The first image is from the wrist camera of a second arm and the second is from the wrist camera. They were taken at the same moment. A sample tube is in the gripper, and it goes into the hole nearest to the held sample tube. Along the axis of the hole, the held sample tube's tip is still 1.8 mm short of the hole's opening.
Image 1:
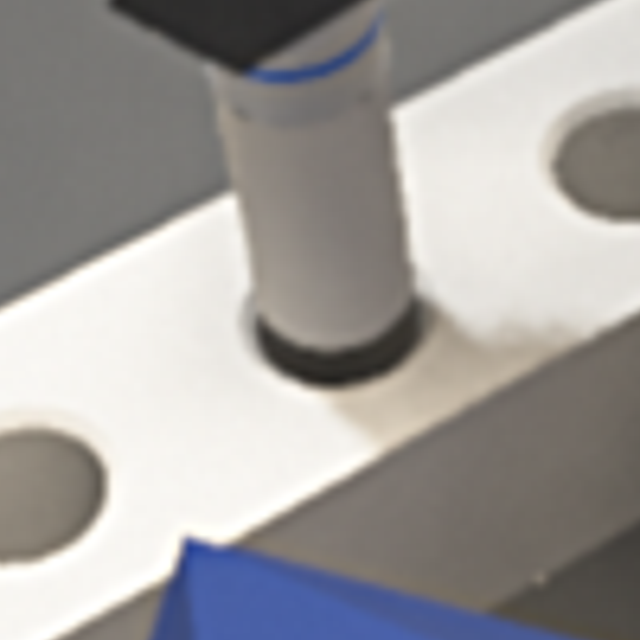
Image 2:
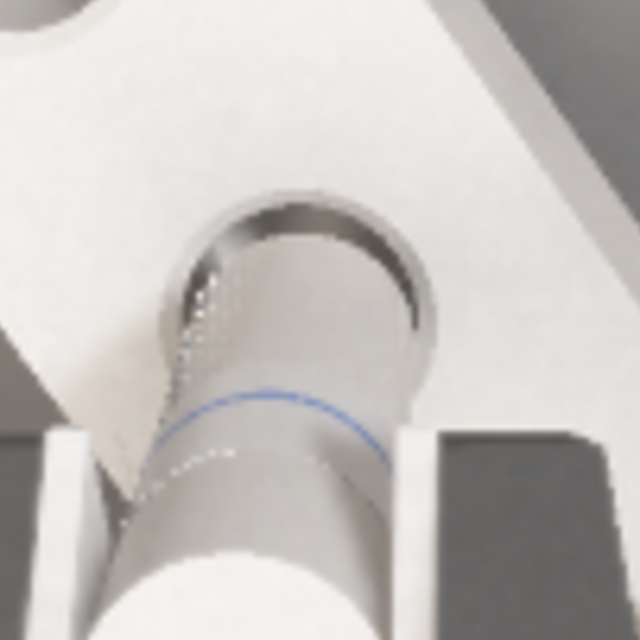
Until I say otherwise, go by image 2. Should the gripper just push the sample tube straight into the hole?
Yes. It's lined up and straight, so slide it straight in.
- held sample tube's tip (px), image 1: (336,292)
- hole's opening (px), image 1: (338,314)
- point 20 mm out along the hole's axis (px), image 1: (301,97)
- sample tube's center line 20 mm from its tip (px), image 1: (300,73)
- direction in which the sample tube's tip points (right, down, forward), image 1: [0.09, 0.67, 0.73]
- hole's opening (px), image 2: (298,325)
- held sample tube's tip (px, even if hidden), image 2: (302,338)
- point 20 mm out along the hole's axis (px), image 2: (270,467)
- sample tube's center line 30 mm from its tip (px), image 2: (258,579)
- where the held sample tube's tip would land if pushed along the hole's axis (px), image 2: (304,327)
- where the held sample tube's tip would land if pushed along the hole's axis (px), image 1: (339,310)
